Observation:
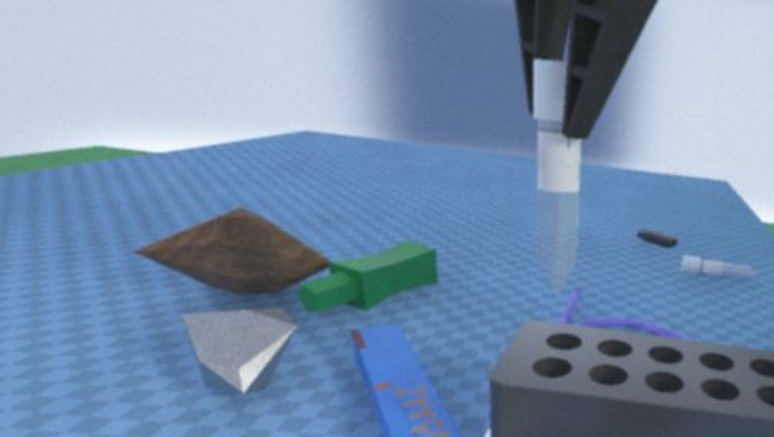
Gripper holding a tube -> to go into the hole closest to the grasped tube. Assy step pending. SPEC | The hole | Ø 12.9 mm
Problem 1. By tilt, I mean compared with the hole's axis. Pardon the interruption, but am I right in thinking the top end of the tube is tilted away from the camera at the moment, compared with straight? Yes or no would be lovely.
Yes
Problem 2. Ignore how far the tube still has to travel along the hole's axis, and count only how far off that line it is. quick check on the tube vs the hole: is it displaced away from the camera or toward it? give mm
away from the camera, 2.8 mm
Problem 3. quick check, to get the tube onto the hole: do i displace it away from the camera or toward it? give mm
toward the camera, 2.8 mm
